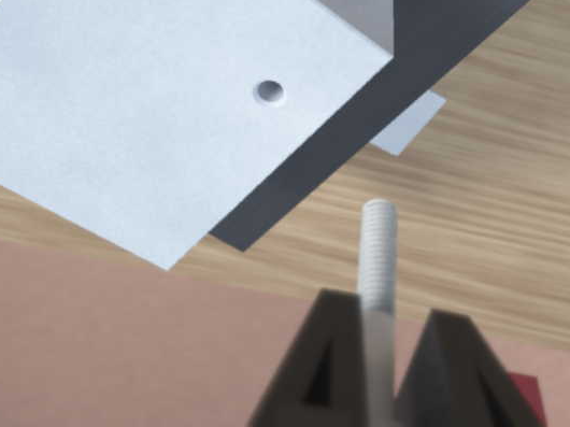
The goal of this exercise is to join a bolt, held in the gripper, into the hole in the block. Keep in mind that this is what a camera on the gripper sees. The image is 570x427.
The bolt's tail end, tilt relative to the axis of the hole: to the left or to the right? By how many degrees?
left, 1 deg
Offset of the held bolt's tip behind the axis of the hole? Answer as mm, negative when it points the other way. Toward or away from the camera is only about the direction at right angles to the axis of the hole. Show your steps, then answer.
Leading end at [380, 209], hole at [269, 94]
Gap along the axis ≈ 29.2 mm
Pushed straight in, it lands at [382, 63]
Its miss has a component of 48.4 px toward the viewer
Scale that way ≈ 5.02 px/mm
Offset = 48.4 / 5.02 = 9.6 mm
So: -9.6
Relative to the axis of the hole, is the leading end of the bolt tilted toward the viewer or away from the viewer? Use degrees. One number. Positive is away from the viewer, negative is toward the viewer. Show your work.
Leading end at [380, 209]
20 mm back along its center line: [371, 413]
If it were straight, that would be at [376, 404]
The difference has a component of 10.2 px away from the viewer
At about 6.73 px/mm, that's 10.2 / 6.73 = 1.5 mm
Its tail end leans asin(1.5 / 20) = 4° that way, so its leading end points toward the viewer
So: -4
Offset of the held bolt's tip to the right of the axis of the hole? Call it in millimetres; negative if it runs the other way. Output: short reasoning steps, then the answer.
Leading end at [380, 209], hole at [269, 94]
Gap along the axis ≈ 29.2 mm
Pushed straight in, it lands at [382, 63]
Its miss has a component of 105.9 px to the right
Scale that way ≈ 6.18 px/mm
Offset = 105.9 / 6.18 = 17.1 mm
So: 17.1
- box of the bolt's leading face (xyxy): [362, 197, 397, 220]
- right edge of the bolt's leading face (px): [397, 212]
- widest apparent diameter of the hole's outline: 27 px
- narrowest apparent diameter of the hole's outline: 21 px
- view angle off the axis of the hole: 39 deg
